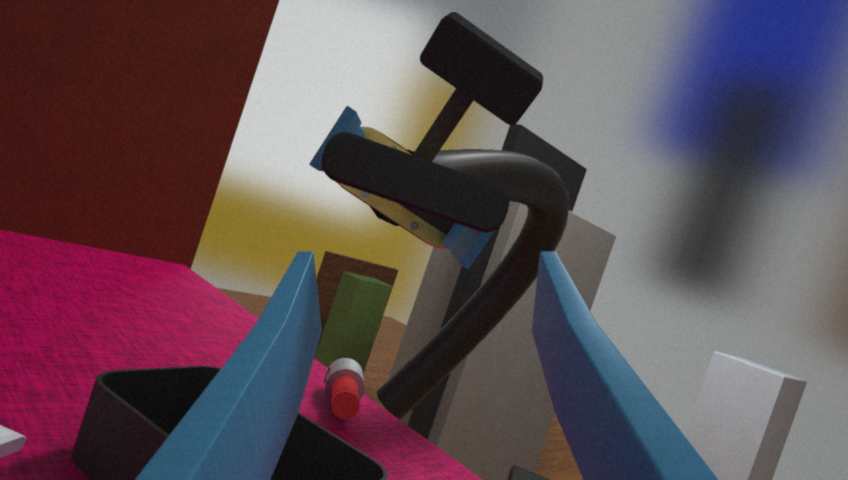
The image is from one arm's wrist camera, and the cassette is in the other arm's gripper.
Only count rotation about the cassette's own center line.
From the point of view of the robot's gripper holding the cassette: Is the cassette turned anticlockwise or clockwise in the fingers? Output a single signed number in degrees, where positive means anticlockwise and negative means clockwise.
-15
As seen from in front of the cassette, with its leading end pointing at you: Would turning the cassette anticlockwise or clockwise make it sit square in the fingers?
Clockwise
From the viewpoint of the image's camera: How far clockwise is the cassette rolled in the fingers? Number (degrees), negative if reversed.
-15
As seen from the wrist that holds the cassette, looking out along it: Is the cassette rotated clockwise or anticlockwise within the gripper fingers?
Clockwise
